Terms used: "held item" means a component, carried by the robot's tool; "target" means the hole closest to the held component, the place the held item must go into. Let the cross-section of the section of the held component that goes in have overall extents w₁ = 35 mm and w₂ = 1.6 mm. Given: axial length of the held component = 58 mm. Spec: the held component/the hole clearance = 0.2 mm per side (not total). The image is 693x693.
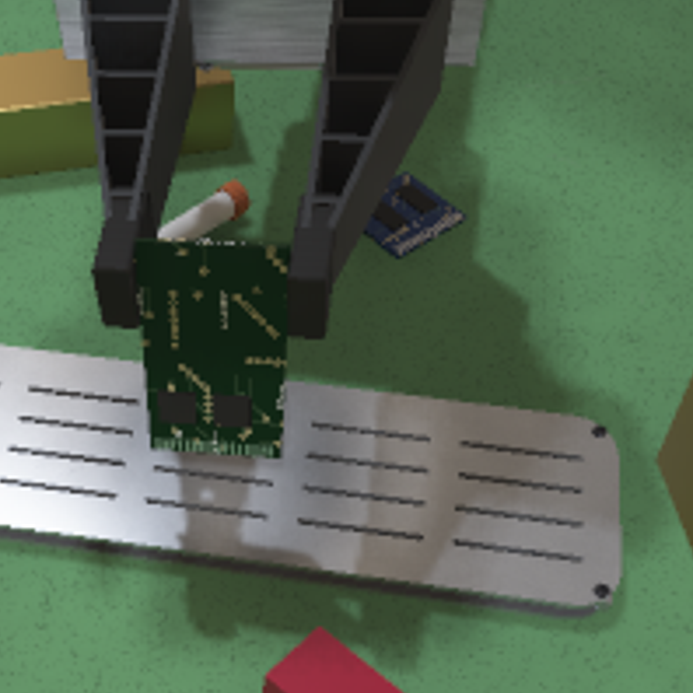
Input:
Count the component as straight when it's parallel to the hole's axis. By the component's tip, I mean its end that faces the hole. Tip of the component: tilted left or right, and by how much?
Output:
Right by 3°
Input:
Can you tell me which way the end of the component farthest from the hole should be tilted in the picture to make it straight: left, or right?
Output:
Right
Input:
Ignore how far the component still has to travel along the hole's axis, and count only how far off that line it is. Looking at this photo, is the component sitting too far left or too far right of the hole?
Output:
It's sitting too far right.
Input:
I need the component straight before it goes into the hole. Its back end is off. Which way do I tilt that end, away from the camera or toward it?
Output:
Toward the camera.
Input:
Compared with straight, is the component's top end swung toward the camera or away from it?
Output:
The top end is swung away from the camera.
